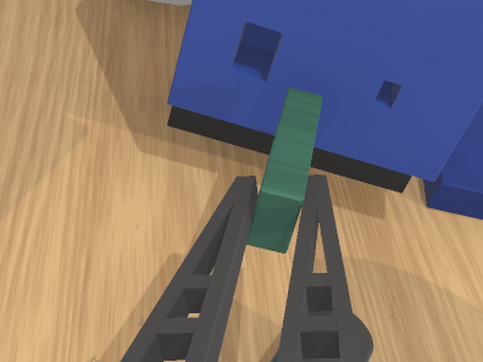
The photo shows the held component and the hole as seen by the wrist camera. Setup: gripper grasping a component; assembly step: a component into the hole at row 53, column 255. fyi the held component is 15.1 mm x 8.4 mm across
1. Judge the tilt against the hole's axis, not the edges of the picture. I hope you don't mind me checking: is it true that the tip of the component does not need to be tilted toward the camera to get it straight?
No

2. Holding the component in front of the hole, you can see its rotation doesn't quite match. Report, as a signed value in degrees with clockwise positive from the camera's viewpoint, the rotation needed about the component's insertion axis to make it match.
+4 degrees

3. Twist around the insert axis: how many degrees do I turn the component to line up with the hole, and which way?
4°, clockwise

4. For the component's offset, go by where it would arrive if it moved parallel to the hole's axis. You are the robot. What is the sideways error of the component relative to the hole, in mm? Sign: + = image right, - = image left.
+13.8 mm

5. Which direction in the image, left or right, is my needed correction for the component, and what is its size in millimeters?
Left, 13.8 mm

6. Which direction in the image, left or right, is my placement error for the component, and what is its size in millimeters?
Right, 13.8 mm

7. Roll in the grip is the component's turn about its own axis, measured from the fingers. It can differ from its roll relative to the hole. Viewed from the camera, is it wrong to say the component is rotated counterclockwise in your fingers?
Yes

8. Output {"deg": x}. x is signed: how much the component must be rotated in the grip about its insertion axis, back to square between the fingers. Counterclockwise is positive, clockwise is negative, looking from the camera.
{"deg": 18}

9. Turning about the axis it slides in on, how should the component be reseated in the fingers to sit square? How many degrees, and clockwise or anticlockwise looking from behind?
18 degrees anticlockwise

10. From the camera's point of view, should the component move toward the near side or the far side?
Toward the near side.

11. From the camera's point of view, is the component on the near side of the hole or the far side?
The far side.

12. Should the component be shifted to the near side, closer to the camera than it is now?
Yes
